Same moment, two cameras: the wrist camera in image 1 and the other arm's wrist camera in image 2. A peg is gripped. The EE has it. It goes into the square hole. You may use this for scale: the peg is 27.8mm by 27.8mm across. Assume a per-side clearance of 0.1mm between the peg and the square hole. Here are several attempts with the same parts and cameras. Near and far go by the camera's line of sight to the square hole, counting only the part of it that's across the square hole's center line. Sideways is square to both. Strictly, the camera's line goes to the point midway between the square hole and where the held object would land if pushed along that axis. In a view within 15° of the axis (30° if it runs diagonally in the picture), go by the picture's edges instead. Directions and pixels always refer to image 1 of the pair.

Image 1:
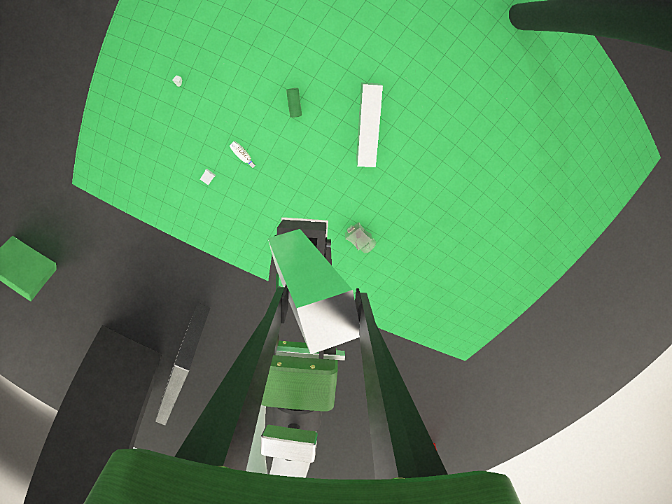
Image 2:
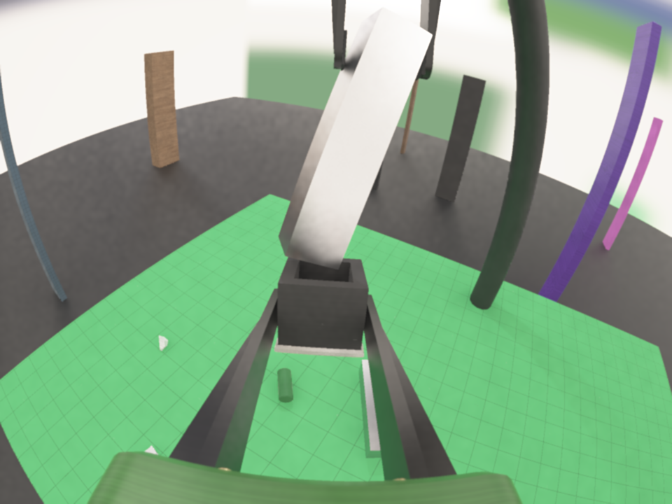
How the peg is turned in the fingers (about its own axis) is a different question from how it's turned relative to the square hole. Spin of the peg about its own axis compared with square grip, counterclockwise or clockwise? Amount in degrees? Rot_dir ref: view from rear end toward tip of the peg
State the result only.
16° counterclockwise
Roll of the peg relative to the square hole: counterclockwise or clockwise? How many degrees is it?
16° counterclockwise
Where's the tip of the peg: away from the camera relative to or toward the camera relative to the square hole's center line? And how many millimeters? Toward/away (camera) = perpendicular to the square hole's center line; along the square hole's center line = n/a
1.7 mm toward
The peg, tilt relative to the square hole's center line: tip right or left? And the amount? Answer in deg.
16° left

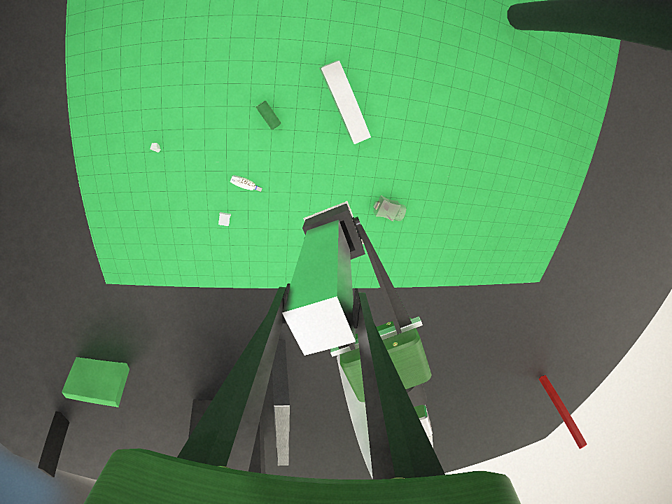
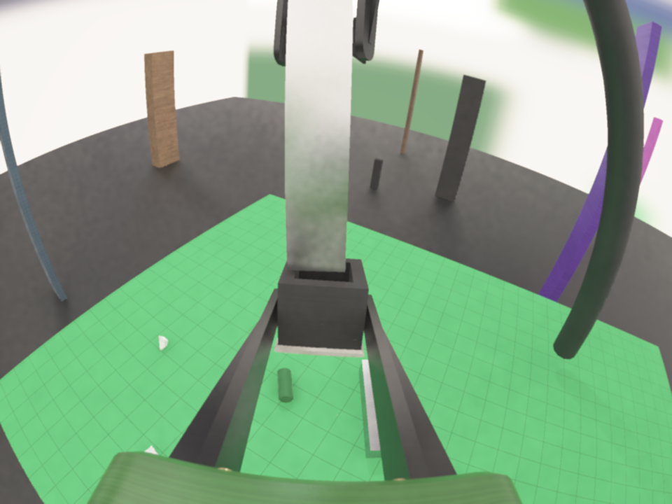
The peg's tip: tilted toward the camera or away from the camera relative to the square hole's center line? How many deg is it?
4° toward
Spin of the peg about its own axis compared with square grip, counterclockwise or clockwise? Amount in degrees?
24° counterclockwise
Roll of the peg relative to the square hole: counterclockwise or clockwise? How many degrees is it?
2° clockwise
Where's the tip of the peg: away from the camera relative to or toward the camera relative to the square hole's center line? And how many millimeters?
2.0 mm toward
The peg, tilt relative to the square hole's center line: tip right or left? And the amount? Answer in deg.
1° right

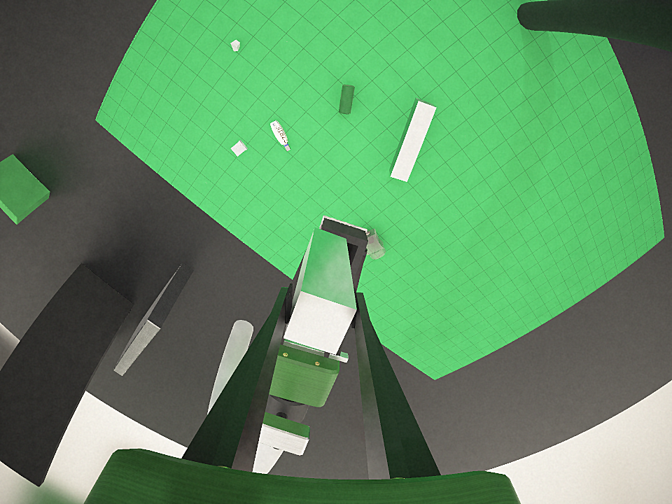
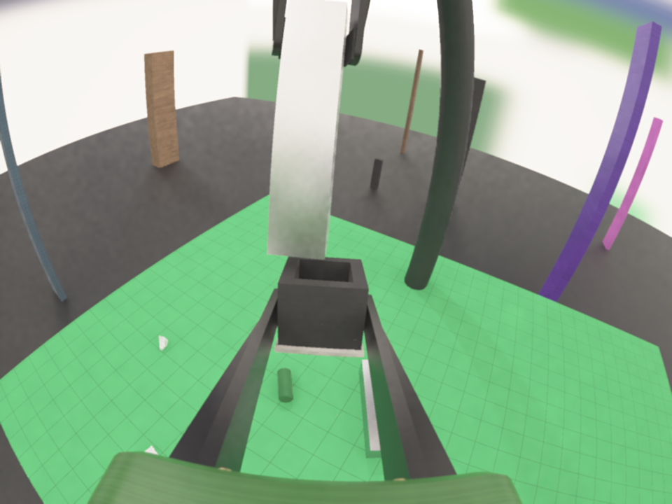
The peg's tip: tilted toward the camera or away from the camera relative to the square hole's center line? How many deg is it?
1° away
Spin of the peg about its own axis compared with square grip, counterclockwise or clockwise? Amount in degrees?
16° clockwise
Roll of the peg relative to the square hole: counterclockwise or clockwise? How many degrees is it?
3° clockwise
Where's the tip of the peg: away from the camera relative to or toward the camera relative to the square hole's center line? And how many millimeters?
8.9 mm toward
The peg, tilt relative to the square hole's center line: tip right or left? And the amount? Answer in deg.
1° left

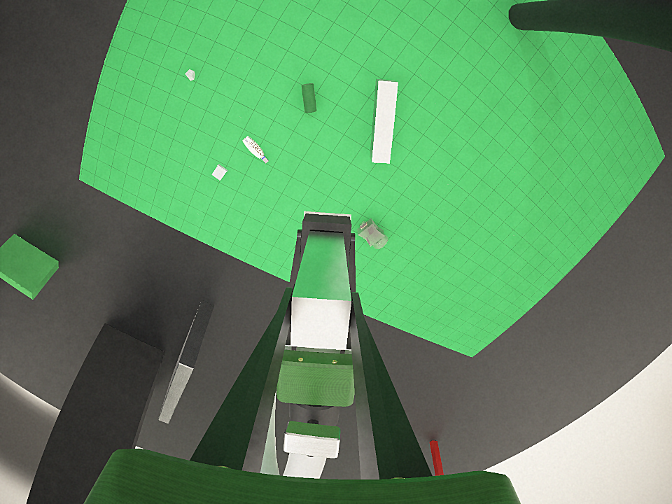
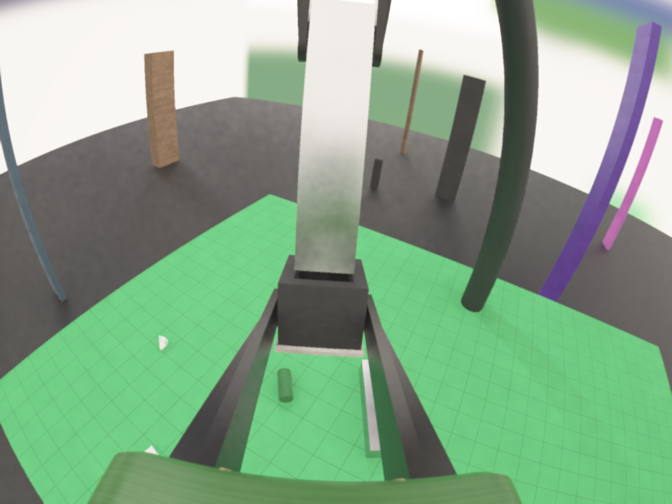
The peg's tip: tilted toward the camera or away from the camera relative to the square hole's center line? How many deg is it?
0°
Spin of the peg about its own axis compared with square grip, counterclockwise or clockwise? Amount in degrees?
0°
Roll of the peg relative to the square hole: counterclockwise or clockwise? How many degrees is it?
0°
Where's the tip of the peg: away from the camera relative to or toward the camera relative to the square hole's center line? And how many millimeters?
0.0 mm
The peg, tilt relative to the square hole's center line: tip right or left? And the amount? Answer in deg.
0°
